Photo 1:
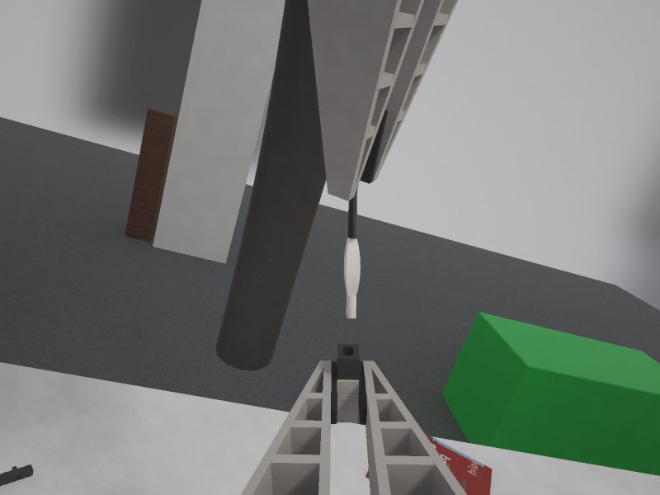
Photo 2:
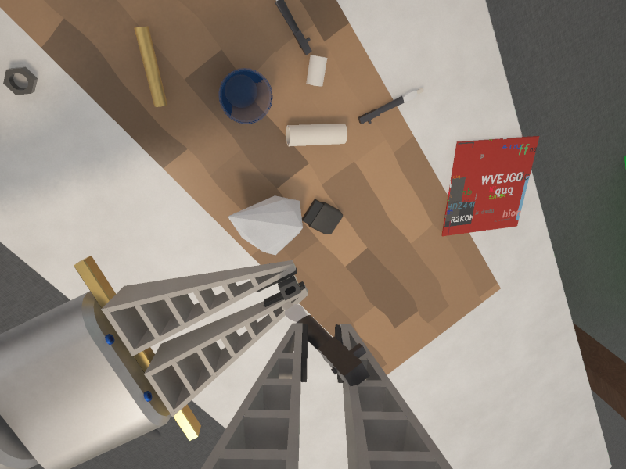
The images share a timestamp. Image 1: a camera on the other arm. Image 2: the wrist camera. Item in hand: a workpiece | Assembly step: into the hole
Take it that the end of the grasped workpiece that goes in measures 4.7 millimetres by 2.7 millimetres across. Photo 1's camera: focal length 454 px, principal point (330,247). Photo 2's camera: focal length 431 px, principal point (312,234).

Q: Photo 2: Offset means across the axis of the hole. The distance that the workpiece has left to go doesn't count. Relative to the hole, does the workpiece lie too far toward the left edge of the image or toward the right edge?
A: It lies too far toward the left edge.
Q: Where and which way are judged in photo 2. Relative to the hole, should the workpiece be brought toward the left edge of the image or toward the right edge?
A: It should be brought toward the right edge.
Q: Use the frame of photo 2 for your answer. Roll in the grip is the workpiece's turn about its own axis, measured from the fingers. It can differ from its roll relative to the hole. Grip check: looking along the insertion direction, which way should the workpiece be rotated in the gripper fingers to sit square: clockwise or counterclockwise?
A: Clockwise
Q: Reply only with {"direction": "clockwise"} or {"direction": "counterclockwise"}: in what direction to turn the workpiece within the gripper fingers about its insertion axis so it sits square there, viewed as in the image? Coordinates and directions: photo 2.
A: {"direction": "clockwise"}
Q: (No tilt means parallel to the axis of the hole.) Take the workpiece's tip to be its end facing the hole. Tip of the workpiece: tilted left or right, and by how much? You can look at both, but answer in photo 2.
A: Left by 10.7°
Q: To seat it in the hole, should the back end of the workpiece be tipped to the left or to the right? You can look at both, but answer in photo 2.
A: left
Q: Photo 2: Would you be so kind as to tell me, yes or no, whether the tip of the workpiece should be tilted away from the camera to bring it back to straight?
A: No
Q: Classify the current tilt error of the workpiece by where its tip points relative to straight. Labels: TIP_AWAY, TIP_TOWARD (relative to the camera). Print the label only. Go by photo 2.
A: TIP_AWAY
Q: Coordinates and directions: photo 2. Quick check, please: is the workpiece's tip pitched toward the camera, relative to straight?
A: No
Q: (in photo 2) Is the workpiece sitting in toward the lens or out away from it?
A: out
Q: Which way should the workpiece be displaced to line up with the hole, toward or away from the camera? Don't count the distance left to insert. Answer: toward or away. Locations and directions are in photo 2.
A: toward
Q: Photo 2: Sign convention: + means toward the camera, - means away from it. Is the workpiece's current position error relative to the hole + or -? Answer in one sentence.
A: The error is -.
